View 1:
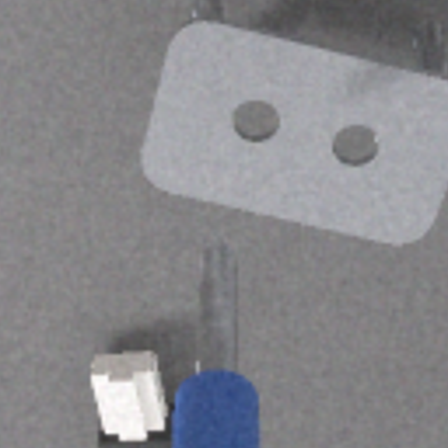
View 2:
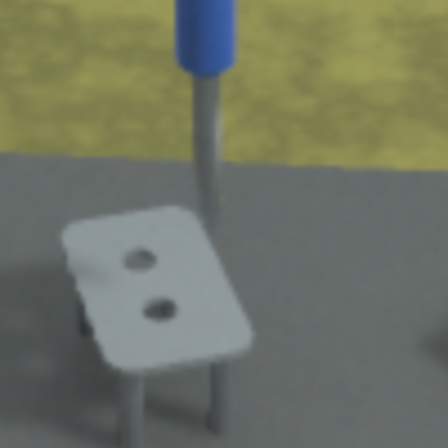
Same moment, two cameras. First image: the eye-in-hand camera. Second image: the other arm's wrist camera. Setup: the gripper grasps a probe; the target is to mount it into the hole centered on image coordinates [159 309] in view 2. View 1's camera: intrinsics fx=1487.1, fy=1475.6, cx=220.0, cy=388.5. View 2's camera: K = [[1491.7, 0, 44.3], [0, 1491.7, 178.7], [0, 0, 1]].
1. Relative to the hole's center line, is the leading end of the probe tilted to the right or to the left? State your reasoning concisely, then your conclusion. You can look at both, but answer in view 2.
Leading end at (209, 237)
50 mm back along its center line: (204, 10)
If it were straight, that would be at (216, 12)
The difference has a component of 11.4 px to the left
At about 5.82 px/mm, that's 11.4 / 5.82 = 2.0 mm
Its rear end leans asin(2.0 / 50) = 2° that way, so its leading end points to the right
Final answer: Right

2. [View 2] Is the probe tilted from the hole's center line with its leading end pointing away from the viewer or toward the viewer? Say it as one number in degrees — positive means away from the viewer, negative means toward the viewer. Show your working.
Leading end at (209, 237)
50 mm back along its center line: (204, 10)
If it were straight, that would be at (216, 12)
The difference has a component of 1.9 px away from the viewer
At about 2.94 px/mm, that's 1.9 / 2.94 = 0.6 mm
Its rear end leans asin(0.6 / 50) = 1° that way, so its leading end points toward the viewer
Final answer: -1
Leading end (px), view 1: (218, 232)
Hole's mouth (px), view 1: (255, 121)
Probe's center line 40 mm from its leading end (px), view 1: (217, 401)
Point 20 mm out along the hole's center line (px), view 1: (253, 190)
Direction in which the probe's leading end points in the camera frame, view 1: [0.00, -0.61, 0.79]
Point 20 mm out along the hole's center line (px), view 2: (159, 231)
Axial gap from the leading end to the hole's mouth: 18.6 mm
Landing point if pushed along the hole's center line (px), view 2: (207, 310)
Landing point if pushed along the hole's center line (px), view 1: (223, 167)

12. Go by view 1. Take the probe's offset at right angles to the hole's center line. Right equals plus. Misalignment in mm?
-4.6 mm

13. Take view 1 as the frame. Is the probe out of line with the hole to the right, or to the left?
left
